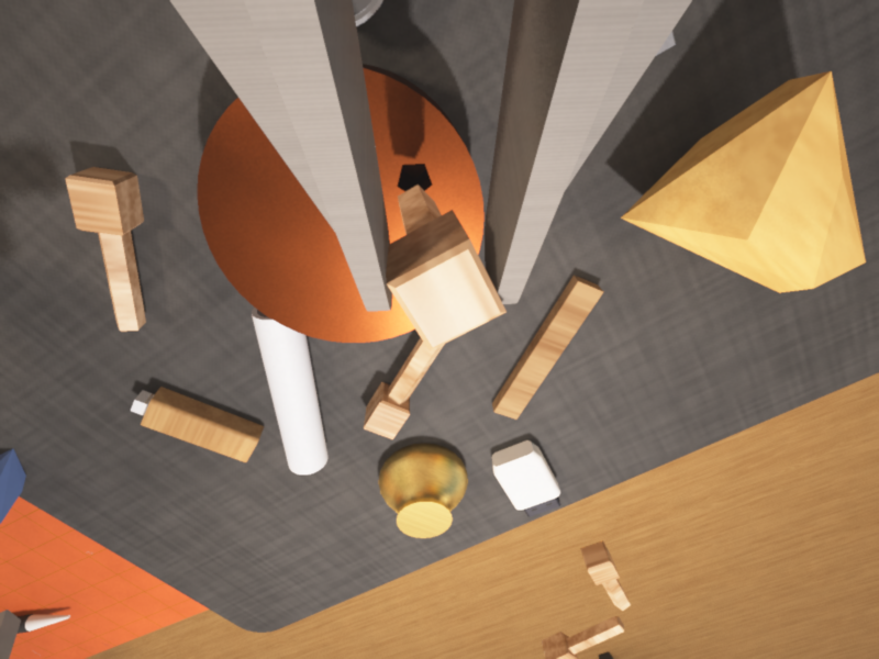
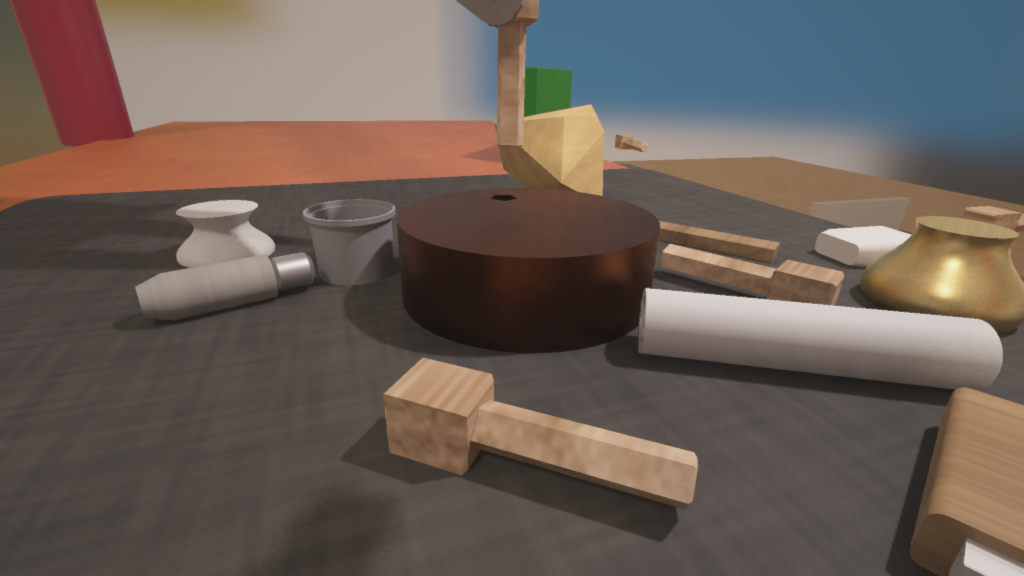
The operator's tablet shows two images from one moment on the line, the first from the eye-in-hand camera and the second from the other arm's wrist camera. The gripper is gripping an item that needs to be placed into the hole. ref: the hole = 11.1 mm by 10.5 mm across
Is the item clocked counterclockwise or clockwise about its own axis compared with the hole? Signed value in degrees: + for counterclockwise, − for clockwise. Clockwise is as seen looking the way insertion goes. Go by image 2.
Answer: 25

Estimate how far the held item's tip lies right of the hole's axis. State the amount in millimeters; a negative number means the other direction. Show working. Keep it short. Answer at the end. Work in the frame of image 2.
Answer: Tip at (509, 146), hole at (503, 197)
Gap along the axis ≈ 19.8 mm
Pushed straight in, it lands at (508, 197)
Its miss has a component of 4.8 px right
Scale that way ≈ 2.51 px/mm
Offset = 4.8 / 2.51 = 1.9 mm
Answer: 1.9

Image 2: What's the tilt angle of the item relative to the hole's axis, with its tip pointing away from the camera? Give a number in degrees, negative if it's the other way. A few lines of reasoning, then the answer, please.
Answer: If it were straight, the item would be seen about 83° from end-on
It's seen about 88° from end-on
Its tail end leans 88 - 83 = 5° farther from the camera, so its tip points closer to the camera
Answer: -5
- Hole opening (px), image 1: (414, 179)
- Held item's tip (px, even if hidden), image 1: (415, 204)
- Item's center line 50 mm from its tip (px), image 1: (440, 275)
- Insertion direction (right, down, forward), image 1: [-0.05, -0.51, 0.86]
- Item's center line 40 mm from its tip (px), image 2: (511, 30)
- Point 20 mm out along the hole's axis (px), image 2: (504, 145)
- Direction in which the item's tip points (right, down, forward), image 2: [-0.02, 0.95, 0.31]
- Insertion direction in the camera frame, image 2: [-0.02, 0.92, 0.40]
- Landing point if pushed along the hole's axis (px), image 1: (414, 186)

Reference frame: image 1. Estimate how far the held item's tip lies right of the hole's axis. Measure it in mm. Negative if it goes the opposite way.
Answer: 0.1

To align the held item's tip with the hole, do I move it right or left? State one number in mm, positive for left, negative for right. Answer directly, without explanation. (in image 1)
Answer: 0.1

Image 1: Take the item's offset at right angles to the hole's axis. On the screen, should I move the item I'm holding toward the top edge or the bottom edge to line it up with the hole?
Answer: top

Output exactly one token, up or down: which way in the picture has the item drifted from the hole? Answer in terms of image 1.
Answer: down

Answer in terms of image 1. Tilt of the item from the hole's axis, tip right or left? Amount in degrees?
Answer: Left, 5°

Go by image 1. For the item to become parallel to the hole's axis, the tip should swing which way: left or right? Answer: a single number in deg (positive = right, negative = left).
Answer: 5
